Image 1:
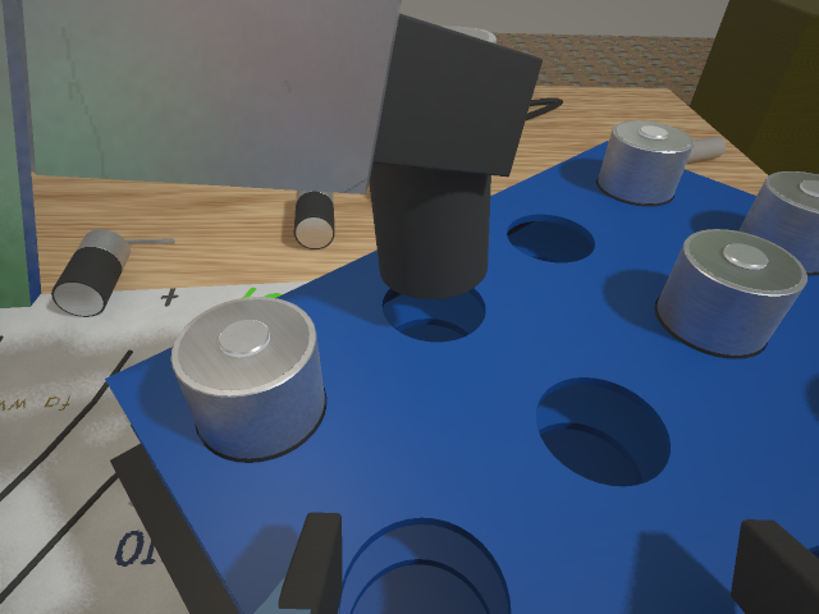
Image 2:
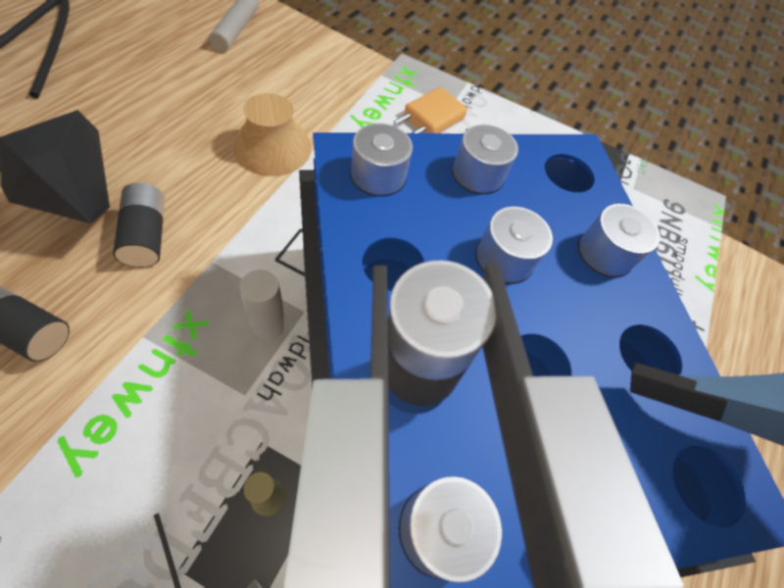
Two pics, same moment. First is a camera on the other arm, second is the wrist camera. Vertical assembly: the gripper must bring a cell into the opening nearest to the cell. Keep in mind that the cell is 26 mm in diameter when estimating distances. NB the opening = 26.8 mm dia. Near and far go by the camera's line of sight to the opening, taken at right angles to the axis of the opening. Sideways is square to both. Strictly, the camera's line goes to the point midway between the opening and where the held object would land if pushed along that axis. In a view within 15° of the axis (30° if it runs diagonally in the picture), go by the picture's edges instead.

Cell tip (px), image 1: (433, 267)
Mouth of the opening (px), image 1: (433, 305)
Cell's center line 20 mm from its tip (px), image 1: (430, 191)
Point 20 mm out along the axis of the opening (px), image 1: (438, 240)
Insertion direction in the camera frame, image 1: [-0.02, 0.75, 0.66]
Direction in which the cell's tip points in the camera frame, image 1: [0.06, 0.78, 0.62]
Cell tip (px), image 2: (421, 368)
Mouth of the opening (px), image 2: (413, 377)
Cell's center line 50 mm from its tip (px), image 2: (443, 305)
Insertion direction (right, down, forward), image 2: [-0.13, 0.49, 0.86]
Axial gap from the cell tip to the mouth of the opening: 13 mm
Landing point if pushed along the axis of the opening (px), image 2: (414, 380)
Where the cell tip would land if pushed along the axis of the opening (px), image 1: (430, 307)
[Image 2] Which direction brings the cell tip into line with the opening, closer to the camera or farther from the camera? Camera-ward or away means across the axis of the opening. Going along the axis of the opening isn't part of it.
Farther
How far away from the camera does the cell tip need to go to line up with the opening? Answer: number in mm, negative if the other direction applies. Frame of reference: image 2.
1
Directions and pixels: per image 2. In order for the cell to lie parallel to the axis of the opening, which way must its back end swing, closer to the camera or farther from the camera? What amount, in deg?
Farther, 5°
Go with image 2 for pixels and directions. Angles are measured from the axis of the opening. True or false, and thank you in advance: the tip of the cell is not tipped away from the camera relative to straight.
False
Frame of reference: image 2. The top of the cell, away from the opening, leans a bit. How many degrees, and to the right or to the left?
3° to the left
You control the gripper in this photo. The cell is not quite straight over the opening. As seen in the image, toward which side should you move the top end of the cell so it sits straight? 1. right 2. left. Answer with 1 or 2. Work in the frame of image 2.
1
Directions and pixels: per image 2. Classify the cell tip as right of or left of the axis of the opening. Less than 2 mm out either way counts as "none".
none
